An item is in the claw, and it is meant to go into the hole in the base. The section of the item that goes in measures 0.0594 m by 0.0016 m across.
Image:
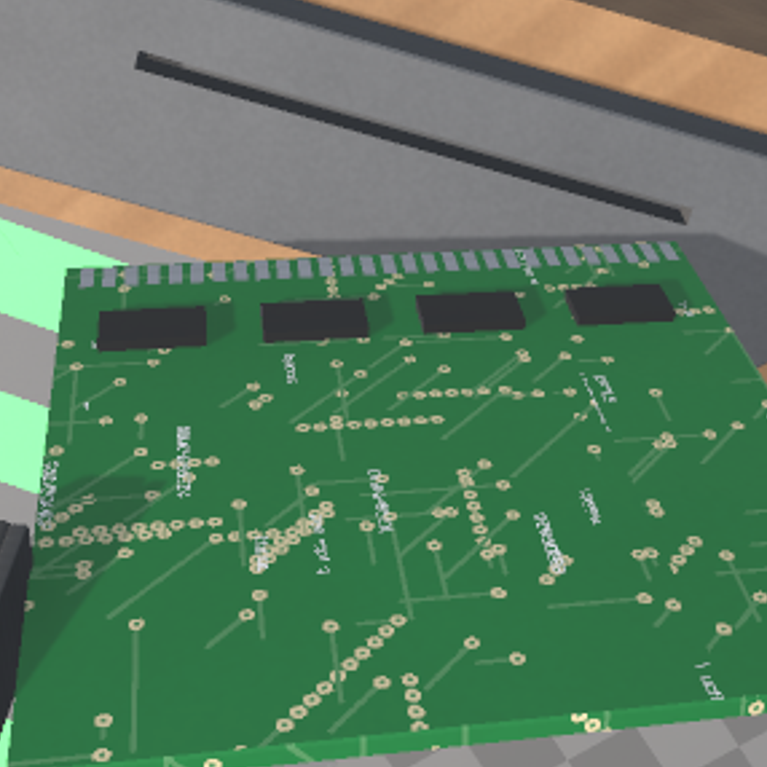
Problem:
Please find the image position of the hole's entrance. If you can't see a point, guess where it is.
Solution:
(415, 139)
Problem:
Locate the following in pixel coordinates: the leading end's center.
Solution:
(382, 260)
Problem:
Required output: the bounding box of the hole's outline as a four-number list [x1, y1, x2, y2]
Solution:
[139, 51, 687, 224]
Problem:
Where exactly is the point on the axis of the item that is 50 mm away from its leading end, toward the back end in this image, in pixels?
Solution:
(476, 618)
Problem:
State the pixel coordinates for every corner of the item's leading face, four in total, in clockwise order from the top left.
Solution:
(76, 266), (666, 241), (665, 255), (77, 281)
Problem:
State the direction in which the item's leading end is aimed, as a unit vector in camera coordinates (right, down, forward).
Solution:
[-0.19, -0.35, 0.92]
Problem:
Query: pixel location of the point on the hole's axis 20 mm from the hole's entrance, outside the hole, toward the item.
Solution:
(406, 190)
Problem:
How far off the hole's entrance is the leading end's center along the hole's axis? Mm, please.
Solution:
Hard to tell when looking along the axis: about 1 to 19 mm. A look from the side would help.
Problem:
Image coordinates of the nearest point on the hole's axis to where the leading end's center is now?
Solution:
(410, 169)
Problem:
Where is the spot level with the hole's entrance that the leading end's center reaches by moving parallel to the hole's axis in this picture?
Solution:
(389, 224)
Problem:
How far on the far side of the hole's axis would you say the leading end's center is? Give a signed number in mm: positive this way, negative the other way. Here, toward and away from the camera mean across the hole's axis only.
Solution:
+9.5
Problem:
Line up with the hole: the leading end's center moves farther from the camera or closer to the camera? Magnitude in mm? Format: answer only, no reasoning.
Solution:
Closer, 9.5 mm
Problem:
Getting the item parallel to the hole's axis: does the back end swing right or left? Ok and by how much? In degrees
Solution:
Left, 13°
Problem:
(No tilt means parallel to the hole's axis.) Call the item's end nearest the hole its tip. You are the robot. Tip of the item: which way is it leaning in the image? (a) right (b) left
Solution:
b
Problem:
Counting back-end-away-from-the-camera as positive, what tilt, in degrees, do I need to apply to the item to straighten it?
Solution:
-9 degrees
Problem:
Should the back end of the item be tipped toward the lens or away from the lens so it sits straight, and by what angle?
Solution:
Toward the lens, 9°
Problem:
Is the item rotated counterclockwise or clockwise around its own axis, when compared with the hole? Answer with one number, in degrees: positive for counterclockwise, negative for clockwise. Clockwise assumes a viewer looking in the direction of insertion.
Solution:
+14
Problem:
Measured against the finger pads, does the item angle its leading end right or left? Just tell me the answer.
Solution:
Left
